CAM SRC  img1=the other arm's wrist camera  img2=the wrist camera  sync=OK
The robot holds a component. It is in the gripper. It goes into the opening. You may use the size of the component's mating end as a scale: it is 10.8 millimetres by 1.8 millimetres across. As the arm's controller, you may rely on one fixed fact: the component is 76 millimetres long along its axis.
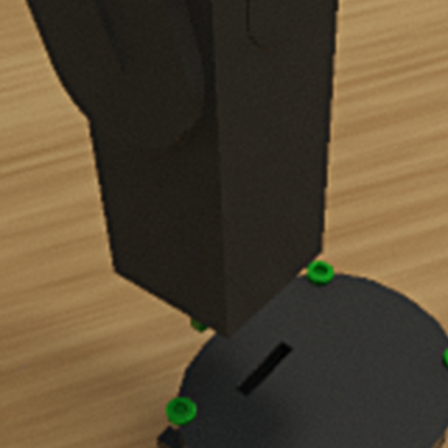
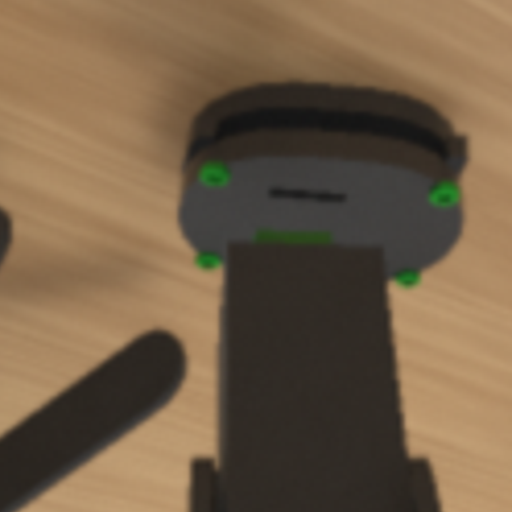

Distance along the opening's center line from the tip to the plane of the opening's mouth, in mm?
11.3 mm
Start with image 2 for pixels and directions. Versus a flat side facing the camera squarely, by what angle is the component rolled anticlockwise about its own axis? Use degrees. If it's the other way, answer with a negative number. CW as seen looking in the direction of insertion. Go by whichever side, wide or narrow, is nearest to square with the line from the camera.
-8
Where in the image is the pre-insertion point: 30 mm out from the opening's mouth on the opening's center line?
(301, 378)
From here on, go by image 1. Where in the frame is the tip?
(220, 310)
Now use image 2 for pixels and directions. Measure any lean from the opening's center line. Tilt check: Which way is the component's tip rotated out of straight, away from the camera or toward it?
The tip is rotated 6° away from the camera.
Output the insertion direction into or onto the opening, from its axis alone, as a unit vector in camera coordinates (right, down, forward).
[0.10, -0.85, 0.53]
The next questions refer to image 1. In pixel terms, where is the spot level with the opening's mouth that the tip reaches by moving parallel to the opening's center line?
(220, 355)
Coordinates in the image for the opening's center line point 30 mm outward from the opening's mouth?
(276, 232)
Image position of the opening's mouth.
(264, 368)
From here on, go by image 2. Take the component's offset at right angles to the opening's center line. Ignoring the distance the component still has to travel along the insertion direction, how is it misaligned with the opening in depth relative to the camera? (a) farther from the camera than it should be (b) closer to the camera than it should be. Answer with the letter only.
b
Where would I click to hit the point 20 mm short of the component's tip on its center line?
(299, 357)
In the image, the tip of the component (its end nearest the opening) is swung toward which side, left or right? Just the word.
left
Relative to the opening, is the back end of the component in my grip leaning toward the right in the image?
Yes
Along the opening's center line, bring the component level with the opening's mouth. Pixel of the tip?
(295, 169)
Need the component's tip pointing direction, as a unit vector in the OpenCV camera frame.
[0.03, -0.78, 0.62]
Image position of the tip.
(293, 234)
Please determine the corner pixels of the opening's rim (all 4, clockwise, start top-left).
(271, 188), (345, 195), (342, 202), (270, 196)
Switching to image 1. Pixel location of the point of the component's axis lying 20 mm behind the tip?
(214, 198)
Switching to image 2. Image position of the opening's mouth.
(307, 195)
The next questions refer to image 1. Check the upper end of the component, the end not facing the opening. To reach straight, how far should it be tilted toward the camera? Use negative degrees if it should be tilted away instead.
7°
